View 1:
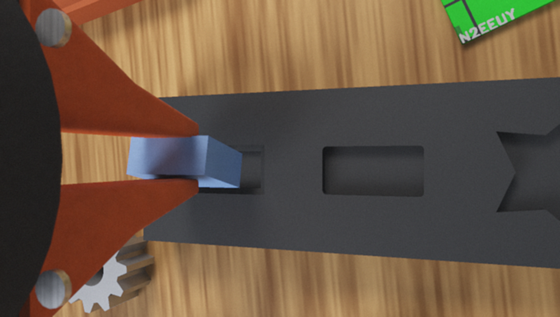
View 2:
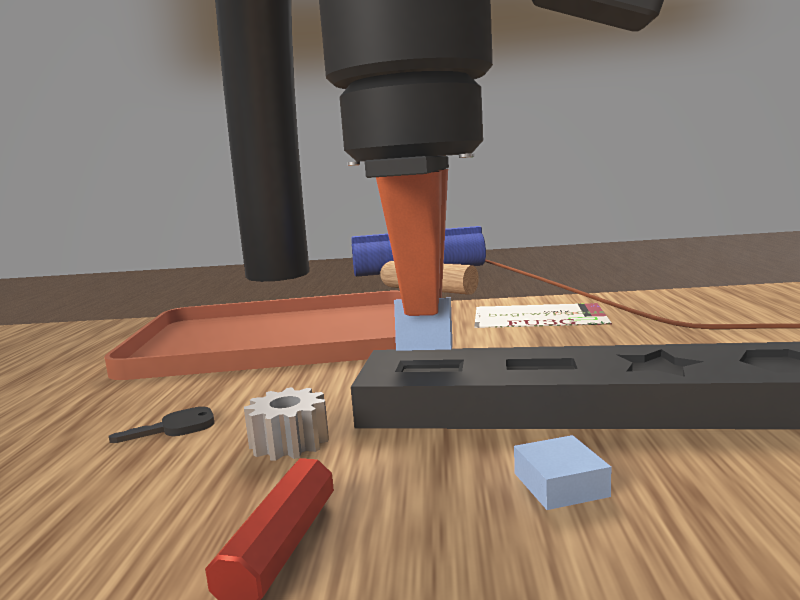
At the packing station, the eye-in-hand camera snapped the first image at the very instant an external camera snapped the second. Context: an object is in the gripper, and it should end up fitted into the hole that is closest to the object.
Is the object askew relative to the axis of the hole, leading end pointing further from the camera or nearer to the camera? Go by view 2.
nearer
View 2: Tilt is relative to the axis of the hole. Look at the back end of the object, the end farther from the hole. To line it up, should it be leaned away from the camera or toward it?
Toward it
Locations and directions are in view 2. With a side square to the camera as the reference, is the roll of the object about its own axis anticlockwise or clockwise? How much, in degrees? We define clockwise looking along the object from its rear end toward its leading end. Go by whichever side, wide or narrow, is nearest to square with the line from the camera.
7 degrees clockwise
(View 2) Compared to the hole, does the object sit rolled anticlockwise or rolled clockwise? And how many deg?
0 degrees
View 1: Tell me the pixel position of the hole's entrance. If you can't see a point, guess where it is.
[222, 169]
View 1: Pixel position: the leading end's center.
[205, 170]
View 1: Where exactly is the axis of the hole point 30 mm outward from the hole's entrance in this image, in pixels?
[172, 172]
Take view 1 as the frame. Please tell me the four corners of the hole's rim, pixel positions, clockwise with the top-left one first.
[188, 151], [258, 151], [258, 188], [188, 186]
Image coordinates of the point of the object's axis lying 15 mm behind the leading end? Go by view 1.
[180, 160]
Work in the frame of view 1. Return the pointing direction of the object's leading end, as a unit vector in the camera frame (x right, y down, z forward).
[0.33, 0.20, 0.92]
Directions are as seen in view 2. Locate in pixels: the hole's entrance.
[430, 365]
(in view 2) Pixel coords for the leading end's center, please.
[424, 348]
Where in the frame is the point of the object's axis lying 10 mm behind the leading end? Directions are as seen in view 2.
[423, 326]
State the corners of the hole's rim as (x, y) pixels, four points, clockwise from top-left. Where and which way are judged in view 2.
[403, 361], [459, 360], [457, 369], [399, 370]
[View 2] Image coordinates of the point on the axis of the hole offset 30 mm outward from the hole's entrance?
[426, 300]
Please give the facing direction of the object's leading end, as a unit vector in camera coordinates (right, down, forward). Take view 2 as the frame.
[0.04, 1.00, 0.02]
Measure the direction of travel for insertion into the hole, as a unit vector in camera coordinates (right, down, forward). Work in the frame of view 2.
[0.07, 0.97, 0.22]
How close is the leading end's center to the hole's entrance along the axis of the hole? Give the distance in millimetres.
8.0 mm
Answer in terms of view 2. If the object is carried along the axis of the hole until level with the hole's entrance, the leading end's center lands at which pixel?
[425, 365]
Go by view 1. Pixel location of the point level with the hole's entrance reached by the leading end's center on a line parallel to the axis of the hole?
[217, 169]
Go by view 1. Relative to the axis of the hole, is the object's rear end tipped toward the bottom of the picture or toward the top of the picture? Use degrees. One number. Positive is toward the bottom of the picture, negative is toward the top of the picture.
-12
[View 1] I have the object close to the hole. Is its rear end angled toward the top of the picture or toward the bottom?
Top
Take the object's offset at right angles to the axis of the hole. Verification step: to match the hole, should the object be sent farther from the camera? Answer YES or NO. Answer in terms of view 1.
NO
